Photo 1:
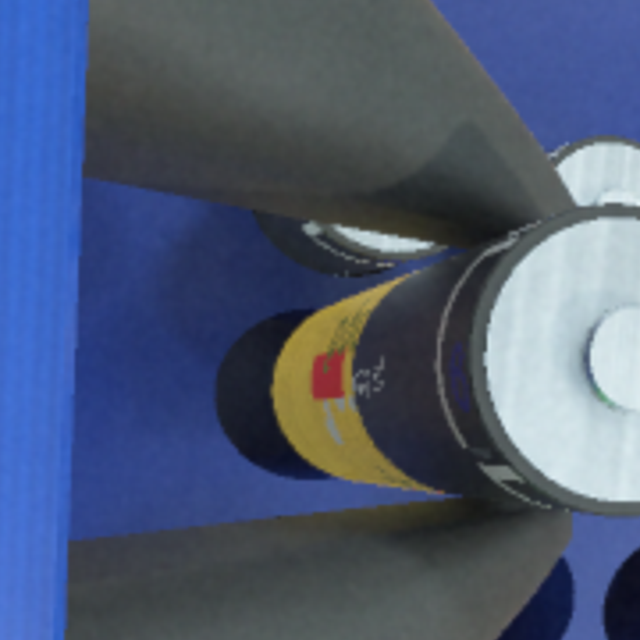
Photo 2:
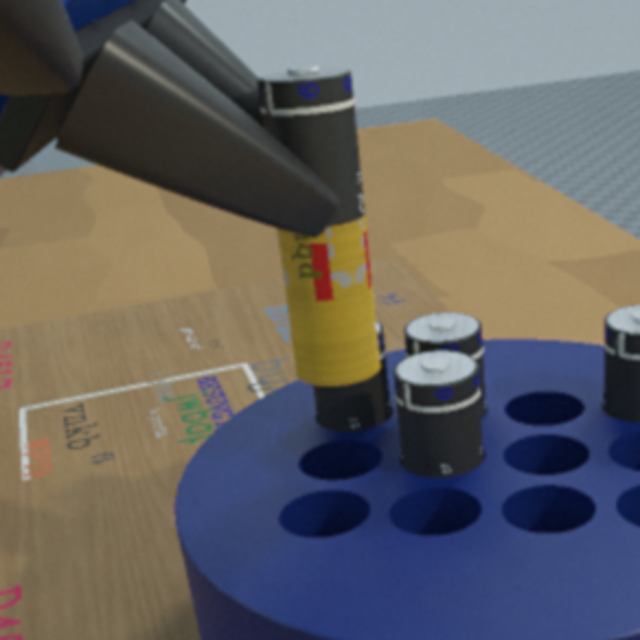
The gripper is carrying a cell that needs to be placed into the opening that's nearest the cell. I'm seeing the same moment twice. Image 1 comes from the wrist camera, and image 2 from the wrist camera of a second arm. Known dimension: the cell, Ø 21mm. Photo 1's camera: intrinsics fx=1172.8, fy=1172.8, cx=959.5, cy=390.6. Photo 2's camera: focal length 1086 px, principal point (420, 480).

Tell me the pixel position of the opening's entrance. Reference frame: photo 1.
(315, 394)

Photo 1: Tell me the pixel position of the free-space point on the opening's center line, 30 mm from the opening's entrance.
(370, 401)

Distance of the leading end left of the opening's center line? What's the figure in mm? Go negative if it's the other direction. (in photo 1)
-2

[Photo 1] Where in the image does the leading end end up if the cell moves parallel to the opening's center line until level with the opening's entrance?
(333, 386)

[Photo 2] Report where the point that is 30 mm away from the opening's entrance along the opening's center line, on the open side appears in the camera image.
(327, 352)

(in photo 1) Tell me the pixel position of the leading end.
(378, 390)

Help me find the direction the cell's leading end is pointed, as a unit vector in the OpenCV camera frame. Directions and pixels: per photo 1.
[-0.63, 0.03, 0.78]

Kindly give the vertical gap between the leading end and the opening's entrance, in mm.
24

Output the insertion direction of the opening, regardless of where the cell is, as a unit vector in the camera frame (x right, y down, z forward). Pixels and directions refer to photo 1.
[-0.63, -0.02, 0.78]

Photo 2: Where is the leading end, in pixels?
(338, 371)

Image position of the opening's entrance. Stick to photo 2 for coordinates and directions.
(340, 459)

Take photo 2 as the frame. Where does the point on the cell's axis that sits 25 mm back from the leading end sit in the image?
(327, 273)

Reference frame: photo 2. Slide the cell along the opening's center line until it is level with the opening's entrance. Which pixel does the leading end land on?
(348, 456)

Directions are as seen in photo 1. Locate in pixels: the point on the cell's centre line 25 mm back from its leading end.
(440, 382)

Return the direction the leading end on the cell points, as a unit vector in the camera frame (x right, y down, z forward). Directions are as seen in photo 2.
[0.07, 0.89, 0.45]

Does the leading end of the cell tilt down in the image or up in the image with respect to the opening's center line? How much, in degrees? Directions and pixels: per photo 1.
3 degrees down

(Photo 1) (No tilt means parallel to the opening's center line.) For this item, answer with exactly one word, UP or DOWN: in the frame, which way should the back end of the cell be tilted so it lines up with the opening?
DOWN

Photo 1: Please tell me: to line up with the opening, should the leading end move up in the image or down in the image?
Down

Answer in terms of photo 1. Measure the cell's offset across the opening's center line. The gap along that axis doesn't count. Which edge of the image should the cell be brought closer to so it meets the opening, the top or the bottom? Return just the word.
bottom
